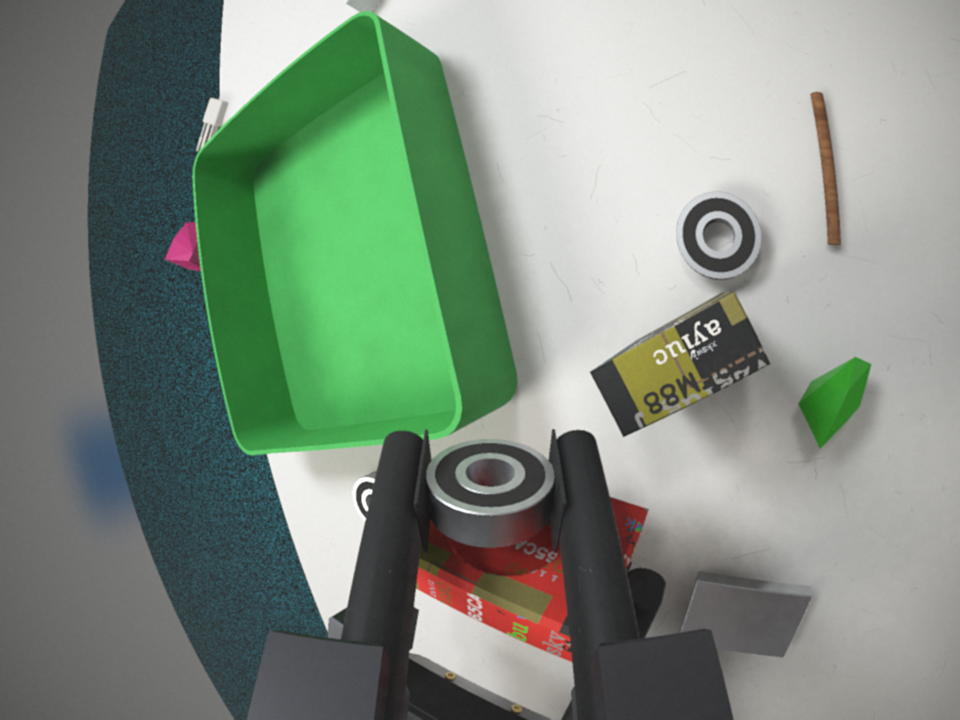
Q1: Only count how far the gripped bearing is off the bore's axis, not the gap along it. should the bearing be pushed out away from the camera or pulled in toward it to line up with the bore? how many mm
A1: pushed out away from the camera, 2 mm

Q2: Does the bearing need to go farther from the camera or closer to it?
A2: Farther from the camera, by 2 mm.

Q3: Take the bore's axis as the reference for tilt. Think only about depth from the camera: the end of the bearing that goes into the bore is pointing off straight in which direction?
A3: Toward the camera

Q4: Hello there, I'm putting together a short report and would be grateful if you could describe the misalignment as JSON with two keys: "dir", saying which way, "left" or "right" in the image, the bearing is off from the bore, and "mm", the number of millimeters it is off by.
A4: {"dir": "left", "mm": 5}

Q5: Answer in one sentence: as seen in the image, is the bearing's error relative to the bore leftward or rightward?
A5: Its error is leftward.
